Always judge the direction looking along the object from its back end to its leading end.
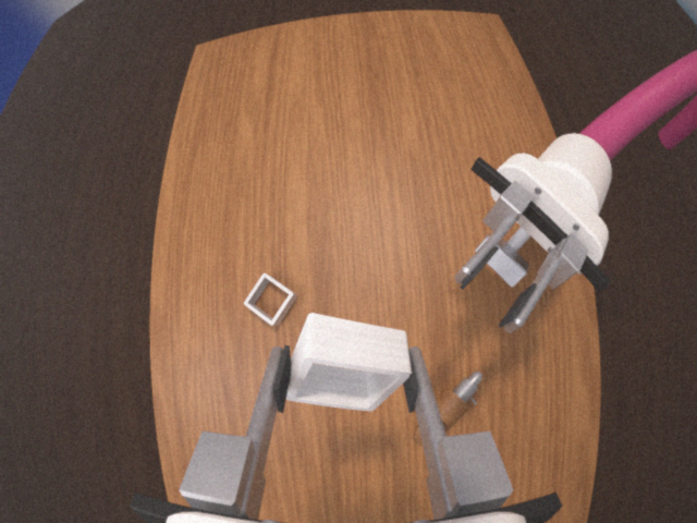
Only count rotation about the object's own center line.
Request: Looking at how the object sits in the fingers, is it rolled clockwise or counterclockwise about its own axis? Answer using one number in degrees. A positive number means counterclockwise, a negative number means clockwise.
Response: -18
